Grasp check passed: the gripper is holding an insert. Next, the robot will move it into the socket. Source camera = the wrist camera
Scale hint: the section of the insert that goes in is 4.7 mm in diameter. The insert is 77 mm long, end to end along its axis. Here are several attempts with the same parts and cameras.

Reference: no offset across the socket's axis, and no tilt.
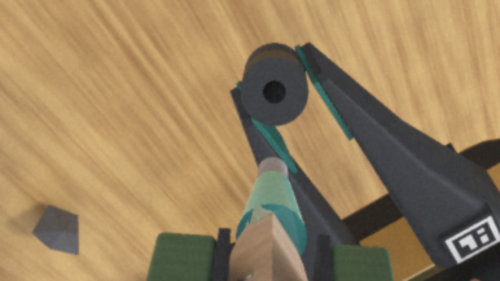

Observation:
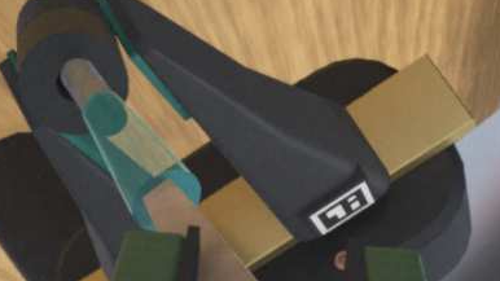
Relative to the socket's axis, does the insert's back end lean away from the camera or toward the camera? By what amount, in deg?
away, 12°

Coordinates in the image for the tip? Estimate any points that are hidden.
(74, 69)

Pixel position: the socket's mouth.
(74, 84)

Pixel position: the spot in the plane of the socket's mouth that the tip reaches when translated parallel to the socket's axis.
(73, 62)

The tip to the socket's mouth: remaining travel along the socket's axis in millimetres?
3.1 mm

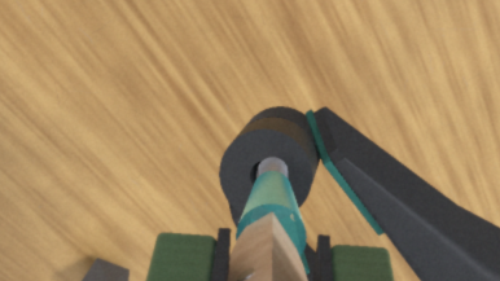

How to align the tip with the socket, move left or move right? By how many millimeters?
left, 1.9 mm

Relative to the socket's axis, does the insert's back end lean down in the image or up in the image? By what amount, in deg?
down, 3°

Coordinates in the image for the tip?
(272, 169)

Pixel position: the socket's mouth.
(265, 176)

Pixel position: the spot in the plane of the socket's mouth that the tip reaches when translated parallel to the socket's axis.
(277, 161)

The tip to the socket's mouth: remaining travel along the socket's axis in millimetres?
5.7 mm

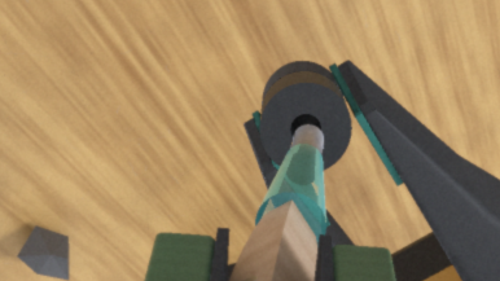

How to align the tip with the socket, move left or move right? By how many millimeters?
left, 0.1 mm

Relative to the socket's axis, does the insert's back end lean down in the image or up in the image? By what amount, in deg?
down, 7°

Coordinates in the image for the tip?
(309, 136)

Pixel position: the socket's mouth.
(305, 129)

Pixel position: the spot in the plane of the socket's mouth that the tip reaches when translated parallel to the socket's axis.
(306, 119)

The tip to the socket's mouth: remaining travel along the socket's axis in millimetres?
Hard to tell when looking along the axis: probably 1 to 17 mm. A look from the side would settle it.

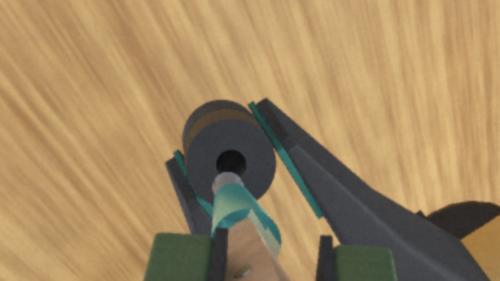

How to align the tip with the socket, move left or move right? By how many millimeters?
right, 1.5 mm

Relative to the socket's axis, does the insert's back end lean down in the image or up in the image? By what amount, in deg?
0°

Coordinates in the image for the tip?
(227, 185)

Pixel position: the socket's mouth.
(231, 164)

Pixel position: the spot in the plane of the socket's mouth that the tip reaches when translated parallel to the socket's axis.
(222, 169)

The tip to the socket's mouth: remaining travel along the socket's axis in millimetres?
Hard to tell when looking along the axis: probably 1 to 16 mm. A look from the side would settle it.
